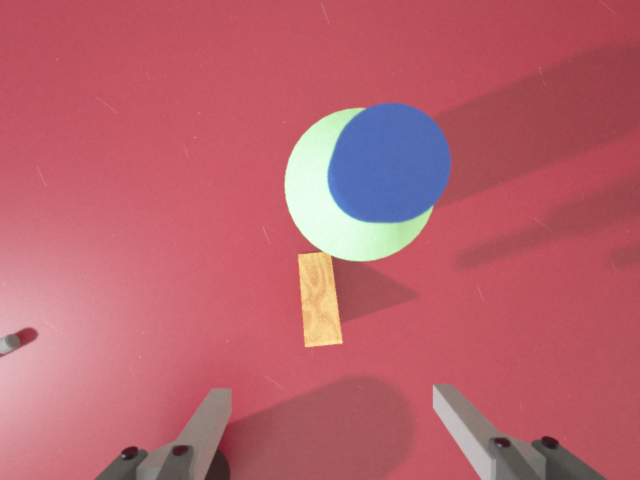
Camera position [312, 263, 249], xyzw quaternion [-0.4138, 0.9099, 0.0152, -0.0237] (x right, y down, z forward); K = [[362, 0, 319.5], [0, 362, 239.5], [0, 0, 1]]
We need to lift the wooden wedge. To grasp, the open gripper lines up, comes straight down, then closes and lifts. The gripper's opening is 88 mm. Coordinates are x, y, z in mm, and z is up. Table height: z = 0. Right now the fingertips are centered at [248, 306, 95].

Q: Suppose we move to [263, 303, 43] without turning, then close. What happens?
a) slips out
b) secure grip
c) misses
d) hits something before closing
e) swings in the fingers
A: c

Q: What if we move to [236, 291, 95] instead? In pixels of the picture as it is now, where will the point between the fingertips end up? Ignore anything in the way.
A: [376, 396]

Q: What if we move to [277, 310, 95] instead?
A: [281, 355]

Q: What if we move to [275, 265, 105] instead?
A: [367, 295]

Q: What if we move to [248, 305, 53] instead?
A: [328, 361]

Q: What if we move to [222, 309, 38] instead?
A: [350, 388]

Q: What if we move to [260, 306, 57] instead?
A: [313, 347]

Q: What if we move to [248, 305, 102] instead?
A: [335, 405]
